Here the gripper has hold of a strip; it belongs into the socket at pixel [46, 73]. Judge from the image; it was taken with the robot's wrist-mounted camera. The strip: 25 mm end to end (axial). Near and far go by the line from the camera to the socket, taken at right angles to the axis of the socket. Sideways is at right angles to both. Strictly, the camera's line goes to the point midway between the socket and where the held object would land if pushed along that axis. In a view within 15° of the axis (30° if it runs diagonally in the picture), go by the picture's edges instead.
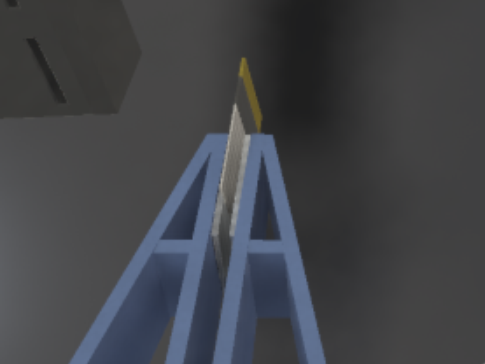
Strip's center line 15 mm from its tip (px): x=240, y=160
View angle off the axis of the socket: 48°
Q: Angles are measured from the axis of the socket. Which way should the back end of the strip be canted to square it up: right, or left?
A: It should be canted left.
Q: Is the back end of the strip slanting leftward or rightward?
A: It slants rightward.
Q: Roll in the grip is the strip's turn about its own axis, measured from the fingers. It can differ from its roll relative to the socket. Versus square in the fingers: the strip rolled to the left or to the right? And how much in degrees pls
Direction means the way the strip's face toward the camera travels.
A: 7° left
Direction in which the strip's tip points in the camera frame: [-0.01, -0.67, 0.74]
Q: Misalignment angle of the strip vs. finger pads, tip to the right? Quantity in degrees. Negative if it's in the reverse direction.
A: 0
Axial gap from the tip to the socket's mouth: 0.2 mm
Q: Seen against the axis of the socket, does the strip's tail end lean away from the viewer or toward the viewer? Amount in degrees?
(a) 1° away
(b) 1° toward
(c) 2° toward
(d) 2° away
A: c
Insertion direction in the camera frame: [0.04, -0.67, 0.74]
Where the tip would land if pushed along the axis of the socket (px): x=252, y=87
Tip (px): x=252, y=88
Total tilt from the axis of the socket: 3°
